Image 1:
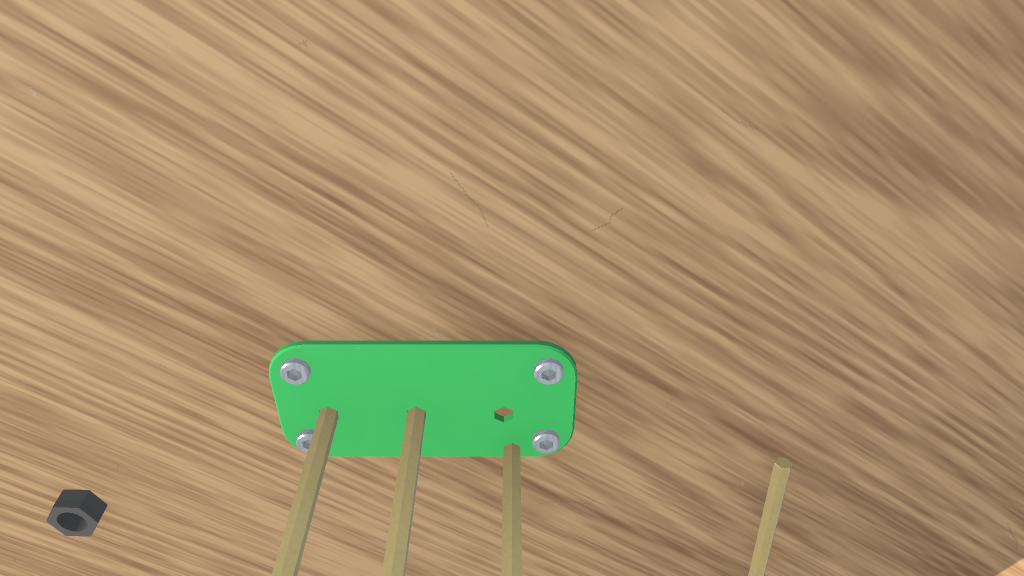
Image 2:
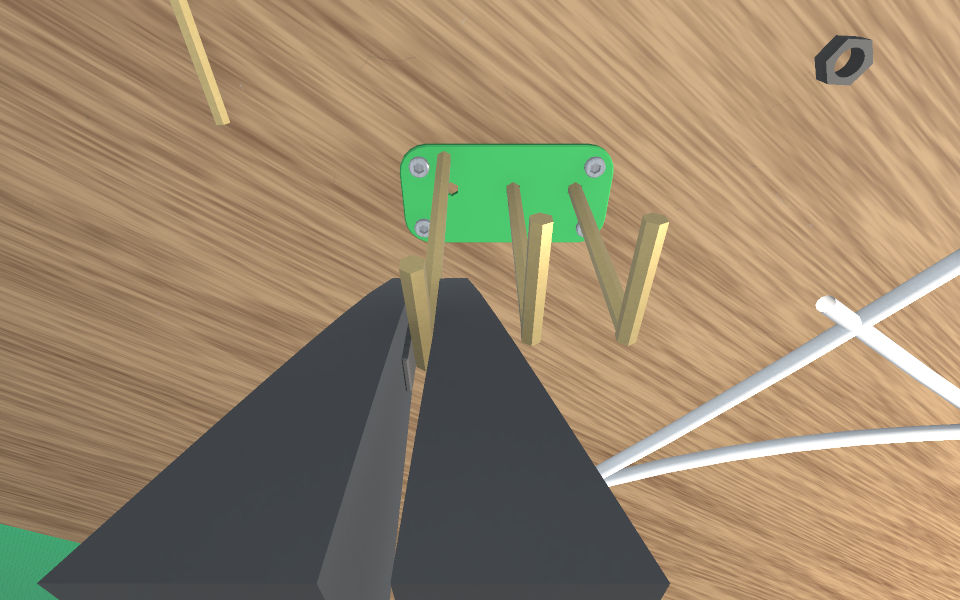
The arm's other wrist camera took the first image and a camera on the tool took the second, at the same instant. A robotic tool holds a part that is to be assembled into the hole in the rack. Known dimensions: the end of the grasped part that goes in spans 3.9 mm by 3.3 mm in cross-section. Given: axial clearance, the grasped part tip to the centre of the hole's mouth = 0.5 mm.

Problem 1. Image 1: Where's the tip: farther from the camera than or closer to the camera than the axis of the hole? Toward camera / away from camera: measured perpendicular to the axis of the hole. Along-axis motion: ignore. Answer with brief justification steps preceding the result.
Image 1: tip at [511, 449], hole at [504, 414]
Image 2: tip at [444, 157], hole at [451, 189]
Let g be the gap along the axis, d the offset away from image 1's camera, and s the offset to the right in image 1
s ≈ 1.5 mm
In image 1 it looks 6.9 mm out along the axis: 0.7 g + 0.71 d - 0.01 s = 6.9
In image 2 it looks -7.9 mm out along the axis: 0.42 g - 0.9 d + 0.12 s = -7.9
Solving: g = 0.5 mm, d = 9.2 mm
=> farther

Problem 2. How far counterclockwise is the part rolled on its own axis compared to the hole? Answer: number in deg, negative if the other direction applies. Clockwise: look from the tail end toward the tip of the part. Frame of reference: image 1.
0

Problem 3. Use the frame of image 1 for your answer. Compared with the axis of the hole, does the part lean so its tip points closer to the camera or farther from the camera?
farther
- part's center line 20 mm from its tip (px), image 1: [511, 518]
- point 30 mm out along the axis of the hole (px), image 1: [502, 547]
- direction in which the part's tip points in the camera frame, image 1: [0.00, -0.41, 0.91]
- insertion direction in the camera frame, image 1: [0.00, -0.57, 0.82]
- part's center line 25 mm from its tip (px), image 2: [438, 217]
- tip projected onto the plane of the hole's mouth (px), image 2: [444, 156]
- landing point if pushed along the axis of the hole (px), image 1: [511, 448]
